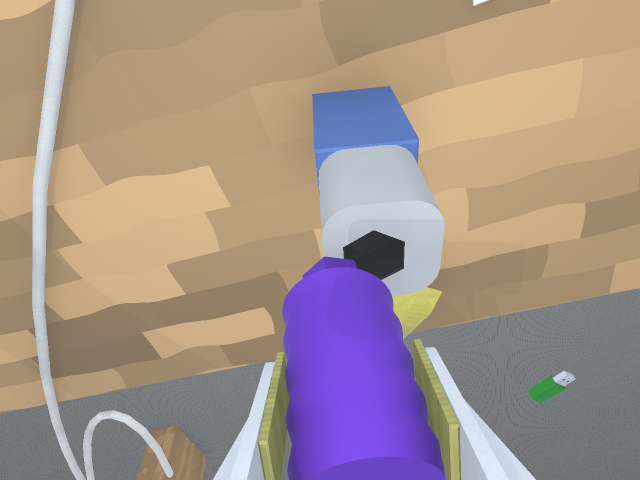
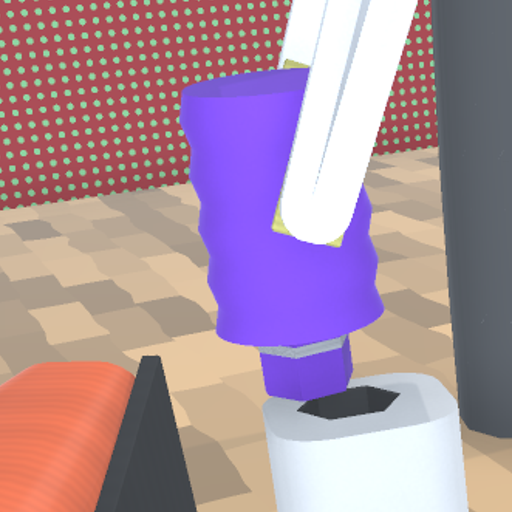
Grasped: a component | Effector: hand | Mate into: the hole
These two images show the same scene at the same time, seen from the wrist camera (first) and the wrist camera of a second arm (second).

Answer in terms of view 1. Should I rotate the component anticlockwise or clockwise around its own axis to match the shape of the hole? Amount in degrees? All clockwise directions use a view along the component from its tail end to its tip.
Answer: clockwise, 11°

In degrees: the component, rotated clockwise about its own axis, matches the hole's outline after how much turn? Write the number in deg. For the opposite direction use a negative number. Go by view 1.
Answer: +11

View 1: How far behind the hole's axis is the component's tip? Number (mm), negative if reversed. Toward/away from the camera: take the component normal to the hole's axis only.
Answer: +4.9

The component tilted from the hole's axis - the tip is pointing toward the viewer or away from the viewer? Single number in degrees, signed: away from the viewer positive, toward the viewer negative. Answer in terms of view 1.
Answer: -1

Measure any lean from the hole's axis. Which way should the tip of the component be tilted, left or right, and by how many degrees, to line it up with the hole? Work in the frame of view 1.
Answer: Right, 4 degrees

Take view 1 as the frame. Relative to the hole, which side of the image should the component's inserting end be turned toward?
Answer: Right
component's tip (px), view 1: [332, 277]
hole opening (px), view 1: [374, 258]
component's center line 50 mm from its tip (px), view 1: [358, 427]
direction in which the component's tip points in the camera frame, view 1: [-0.10, -0.61, 0.79]
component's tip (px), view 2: [310, 384]
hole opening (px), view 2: [349, 402]
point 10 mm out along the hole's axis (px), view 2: [343, 355]
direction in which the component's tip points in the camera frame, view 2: [0.07, 0.91, 0.40]
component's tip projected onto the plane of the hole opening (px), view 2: [311, 388]
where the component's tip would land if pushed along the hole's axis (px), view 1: [332, 275]

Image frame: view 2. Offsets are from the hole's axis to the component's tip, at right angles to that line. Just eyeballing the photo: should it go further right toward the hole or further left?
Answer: It should go further right.

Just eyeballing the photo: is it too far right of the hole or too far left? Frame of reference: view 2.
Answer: It's too far left.
